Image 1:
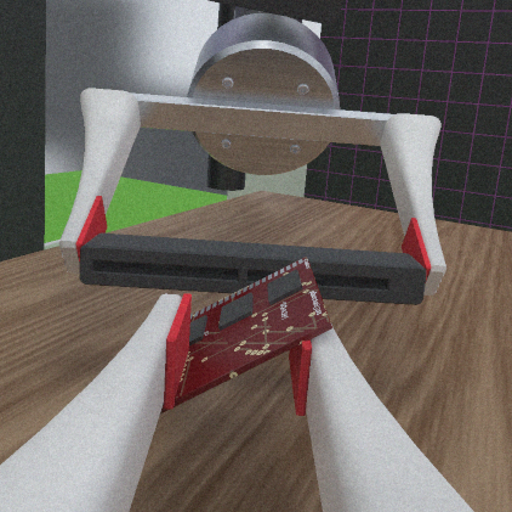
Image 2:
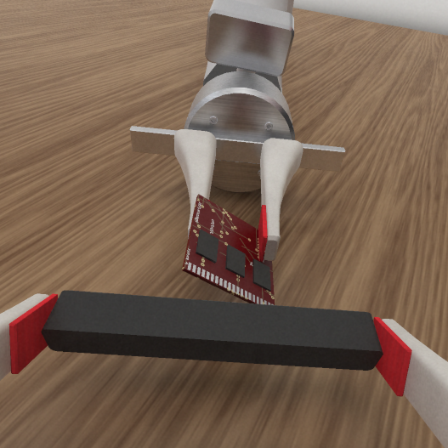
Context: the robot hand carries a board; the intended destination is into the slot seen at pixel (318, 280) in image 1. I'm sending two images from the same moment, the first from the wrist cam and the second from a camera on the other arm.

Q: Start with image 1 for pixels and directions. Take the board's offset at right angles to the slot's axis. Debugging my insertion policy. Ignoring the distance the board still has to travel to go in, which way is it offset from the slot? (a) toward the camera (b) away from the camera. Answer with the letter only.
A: a
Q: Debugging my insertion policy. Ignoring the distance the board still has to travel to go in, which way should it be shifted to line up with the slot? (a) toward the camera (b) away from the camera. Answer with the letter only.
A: b
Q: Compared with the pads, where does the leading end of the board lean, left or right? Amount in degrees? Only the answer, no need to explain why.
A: 0°
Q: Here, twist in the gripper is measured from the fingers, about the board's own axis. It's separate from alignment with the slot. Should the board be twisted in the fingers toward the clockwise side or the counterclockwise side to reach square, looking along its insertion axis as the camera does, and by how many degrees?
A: the clockwise side, 32 degrees
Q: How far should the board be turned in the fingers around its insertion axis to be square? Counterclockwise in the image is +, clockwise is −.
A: -32°
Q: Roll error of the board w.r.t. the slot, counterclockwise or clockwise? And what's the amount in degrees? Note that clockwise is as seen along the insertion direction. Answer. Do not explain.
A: counterclockwise, 32°
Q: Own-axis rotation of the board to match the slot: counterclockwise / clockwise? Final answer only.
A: clockwise
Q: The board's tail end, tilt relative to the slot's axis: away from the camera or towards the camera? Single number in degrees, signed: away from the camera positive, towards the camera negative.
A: 0
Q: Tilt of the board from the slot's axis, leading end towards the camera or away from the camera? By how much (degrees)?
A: 0°
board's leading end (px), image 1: (242, 291)
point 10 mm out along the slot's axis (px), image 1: (322, 291)
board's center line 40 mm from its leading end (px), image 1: (237, 356)
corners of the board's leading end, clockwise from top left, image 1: (176, 321), (305, 256), (307, 261), (179, 326)
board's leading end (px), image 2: (231, 293)
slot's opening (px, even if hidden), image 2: (164, 307)
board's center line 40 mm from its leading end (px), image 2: (235, 226)
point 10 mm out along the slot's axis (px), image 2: (169, 286)
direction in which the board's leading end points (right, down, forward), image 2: [-0.01, 0.67, -0.74]
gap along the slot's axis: 10.0 mm
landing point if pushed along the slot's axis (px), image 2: (230, 314)
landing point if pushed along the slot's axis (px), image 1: (242, 280)
